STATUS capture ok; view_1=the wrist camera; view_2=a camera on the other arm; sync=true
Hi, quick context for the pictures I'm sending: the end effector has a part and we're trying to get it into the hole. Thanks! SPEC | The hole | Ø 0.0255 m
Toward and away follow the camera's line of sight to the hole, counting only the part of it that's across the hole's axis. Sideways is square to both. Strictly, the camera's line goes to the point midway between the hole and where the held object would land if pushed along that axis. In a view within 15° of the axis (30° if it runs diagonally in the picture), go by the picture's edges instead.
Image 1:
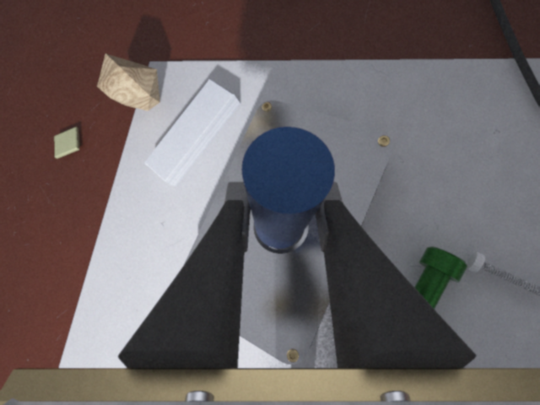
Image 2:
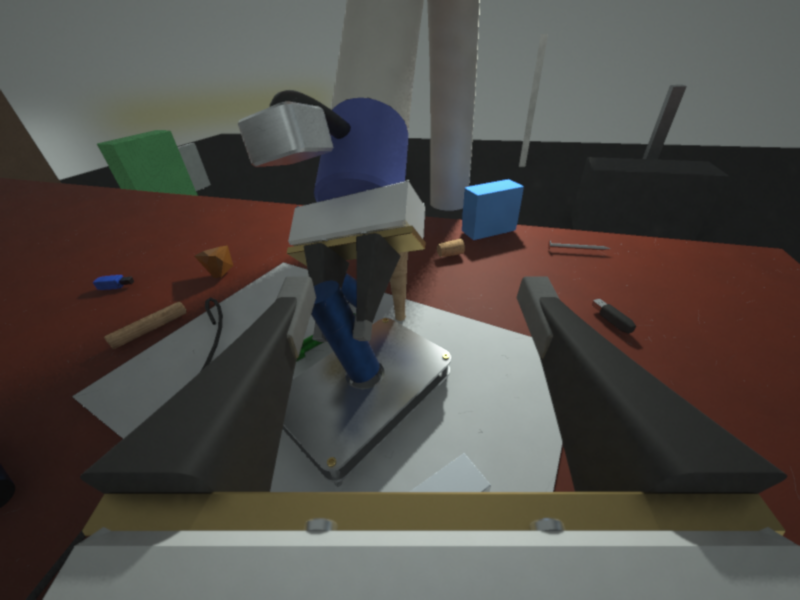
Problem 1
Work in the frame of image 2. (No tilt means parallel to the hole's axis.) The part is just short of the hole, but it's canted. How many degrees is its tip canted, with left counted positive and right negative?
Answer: -15°
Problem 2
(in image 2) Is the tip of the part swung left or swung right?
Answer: It's swung right.
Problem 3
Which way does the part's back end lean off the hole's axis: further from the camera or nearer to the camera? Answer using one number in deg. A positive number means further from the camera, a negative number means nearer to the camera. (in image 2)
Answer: 5
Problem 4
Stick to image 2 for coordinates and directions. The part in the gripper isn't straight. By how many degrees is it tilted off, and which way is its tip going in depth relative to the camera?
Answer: 5°, tip toward the camera
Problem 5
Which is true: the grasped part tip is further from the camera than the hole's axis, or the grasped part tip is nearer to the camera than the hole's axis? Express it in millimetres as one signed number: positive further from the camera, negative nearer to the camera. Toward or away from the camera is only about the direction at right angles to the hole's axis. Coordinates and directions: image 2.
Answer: 0
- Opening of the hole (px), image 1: (280, 224)
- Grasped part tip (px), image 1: (279, 224)
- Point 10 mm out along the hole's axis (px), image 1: (275, 222)
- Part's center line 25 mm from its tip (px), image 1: (281, 212)
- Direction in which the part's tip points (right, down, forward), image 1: [0.00, 0.27, 0.96]
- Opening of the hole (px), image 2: (365, 373)
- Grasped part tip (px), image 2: (364, 369)
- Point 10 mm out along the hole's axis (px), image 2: (363, 364)
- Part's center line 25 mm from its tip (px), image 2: (351, 346)
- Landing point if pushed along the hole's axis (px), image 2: (364, 373)
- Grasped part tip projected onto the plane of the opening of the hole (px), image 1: (281, 225)
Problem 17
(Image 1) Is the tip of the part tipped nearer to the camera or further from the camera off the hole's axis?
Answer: Further
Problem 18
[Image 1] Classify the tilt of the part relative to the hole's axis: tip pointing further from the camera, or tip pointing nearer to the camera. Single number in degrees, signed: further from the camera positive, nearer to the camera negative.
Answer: 12
